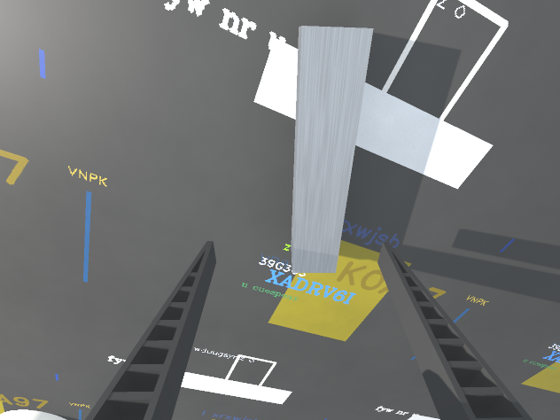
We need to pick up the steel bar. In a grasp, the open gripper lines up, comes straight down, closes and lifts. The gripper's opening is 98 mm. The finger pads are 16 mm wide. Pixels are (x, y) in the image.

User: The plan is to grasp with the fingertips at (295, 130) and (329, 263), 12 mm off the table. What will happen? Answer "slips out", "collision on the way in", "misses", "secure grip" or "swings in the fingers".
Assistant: collision on the way in
